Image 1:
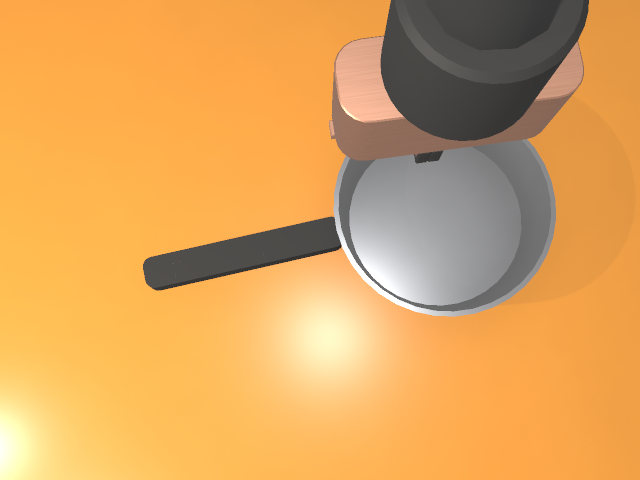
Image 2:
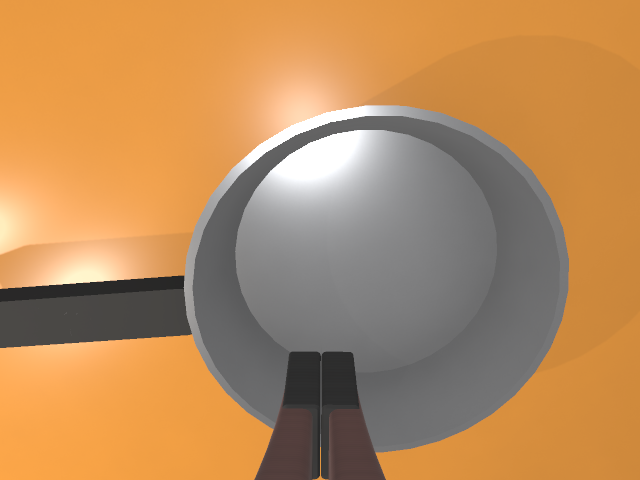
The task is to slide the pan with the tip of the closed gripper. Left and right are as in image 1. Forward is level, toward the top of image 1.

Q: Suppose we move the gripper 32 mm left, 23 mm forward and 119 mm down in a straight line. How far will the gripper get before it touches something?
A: About 97 mm
